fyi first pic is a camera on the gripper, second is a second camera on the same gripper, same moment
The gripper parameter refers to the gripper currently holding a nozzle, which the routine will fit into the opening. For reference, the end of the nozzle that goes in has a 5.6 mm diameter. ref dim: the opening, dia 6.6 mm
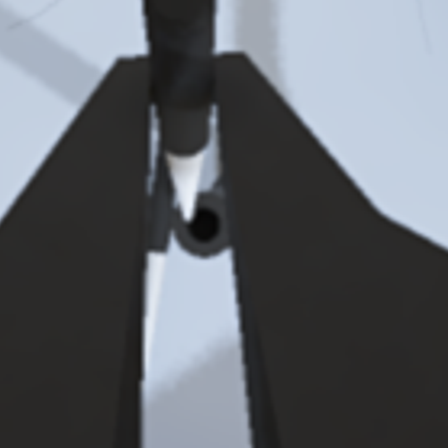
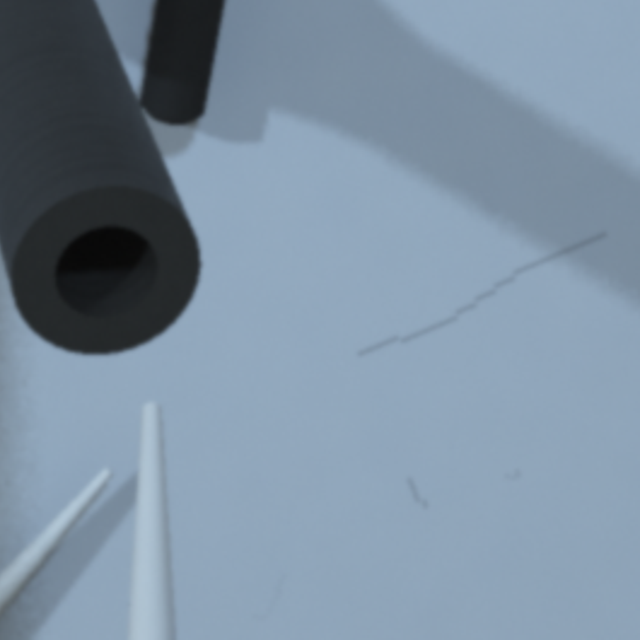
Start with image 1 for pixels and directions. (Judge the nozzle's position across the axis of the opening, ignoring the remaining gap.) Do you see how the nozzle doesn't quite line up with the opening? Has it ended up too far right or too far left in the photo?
It's ended up too far left.
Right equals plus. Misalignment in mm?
-0.6 mm
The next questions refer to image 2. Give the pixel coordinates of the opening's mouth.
x=106, y=271
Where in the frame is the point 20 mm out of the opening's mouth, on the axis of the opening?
x=169, y=452
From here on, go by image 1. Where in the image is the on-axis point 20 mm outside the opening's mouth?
x=182, y=233
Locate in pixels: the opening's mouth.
x=203, y=224
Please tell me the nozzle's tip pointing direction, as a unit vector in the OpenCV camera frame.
[0.04, 0.40, 0.92]
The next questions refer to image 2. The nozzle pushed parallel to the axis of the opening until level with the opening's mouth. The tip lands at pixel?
x=115, y=302
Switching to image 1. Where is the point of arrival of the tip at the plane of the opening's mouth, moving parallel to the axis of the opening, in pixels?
x=200, y=212
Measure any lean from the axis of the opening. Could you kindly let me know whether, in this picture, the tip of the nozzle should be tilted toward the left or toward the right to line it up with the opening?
The tip should be tilted toward the right.
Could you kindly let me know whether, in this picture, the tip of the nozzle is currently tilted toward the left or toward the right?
The tip is tilted toward the left.
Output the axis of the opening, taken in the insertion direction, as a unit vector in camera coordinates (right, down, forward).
[0.22, 0.14, 0.96]
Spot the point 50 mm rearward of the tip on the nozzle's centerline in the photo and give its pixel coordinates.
x=184, y=134
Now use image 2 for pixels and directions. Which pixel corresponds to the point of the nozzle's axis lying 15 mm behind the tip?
x=152, y=620
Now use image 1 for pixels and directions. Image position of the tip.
x=187, y=216
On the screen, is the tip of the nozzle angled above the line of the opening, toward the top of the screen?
No
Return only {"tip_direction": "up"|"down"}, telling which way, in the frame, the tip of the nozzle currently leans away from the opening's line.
{"tip_direction": "down"}
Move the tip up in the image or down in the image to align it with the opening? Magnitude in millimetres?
Down, 2.3 mm
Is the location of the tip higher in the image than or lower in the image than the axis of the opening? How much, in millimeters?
Higher, 2.3 mm
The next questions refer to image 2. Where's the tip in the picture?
x=152, y=408
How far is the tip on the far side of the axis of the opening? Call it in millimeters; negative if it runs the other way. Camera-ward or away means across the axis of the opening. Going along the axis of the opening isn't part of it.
+2.3
